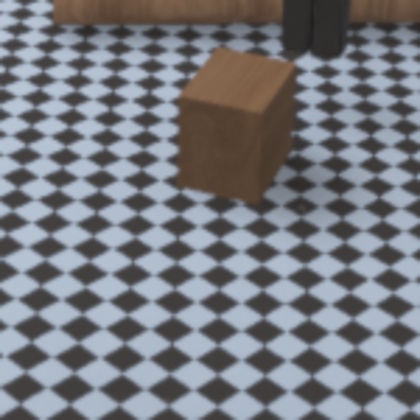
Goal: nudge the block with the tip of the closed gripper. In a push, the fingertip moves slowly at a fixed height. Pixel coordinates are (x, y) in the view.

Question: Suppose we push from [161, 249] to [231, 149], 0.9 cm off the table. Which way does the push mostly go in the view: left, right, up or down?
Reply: up

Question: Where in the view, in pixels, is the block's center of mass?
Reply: [237, 124]

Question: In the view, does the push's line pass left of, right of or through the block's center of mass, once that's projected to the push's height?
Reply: Through it

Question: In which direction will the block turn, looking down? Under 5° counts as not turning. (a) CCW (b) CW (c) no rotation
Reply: c
